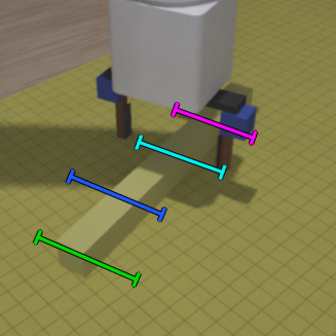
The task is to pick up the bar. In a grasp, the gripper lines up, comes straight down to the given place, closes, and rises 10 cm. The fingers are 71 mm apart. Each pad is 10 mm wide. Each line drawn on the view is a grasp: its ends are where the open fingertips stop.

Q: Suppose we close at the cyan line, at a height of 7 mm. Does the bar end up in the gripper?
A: Yes
